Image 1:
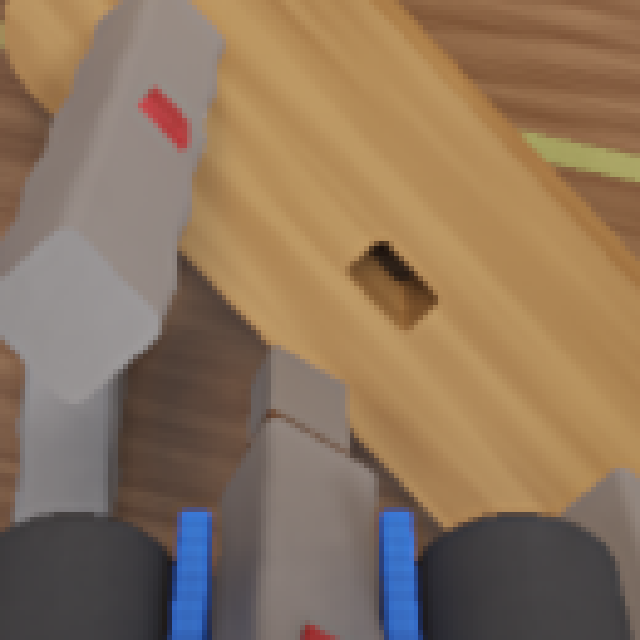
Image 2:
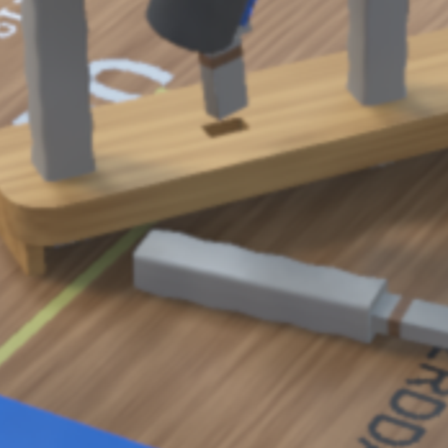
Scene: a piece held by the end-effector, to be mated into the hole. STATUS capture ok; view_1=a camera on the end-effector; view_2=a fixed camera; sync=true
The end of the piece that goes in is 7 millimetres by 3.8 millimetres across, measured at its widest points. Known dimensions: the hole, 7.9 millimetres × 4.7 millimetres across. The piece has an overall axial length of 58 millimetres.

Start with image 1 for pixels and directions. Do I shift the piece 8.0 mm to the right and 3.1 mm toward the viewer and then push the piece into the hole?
Not yet. Tilt the piece's back end 5° away from the viewer, pivoting on its tip. Turn it 18° clockwise, as seen from its back end. Then make that move, and guide it straight in.
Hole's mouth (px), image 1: (393, 285)
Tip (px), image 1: (299, 382)
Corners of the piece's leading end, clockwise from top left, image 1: (273, 341), (348, 383), (325, 423), (251, 381)
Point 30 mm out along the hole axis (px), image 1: (408, 527)
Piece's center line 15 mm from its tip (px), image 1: (297, 490)
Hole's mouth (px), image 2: (225, 127)
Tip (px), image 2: (227, 109)
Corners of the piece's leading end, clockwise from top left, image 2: (204, 114), (235, 99), (249, 105), (219, 120)
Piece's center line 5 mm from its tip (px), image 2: (224, 85)
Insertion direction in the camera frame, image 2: [-0.10, 0.82, 0.56]
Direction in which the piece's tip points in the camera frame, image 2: [-0.01, 0.85, 0.53]
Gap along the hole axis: 9.1 mm
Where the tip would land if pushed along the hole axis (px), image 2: (228, 153)
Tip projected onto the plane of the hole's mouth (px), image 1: (302, 319)
